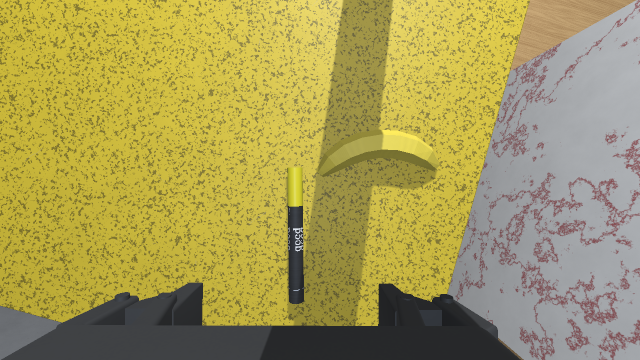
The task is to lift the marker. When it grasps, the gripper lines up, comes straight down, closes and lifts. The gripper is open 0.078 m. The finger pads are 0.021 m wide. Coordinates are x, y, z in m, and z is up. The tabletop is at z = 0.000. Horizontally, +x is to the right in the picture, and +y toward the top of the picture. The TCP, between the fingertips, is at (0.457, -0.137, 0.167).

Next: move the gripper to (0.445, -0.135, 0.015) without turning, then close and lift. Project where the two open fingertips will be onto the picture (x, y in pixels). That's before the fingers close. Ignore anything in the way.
(254, 232) and (330, 233)

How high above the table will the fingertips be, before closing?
0.015 m

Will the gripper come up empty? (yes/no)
yes
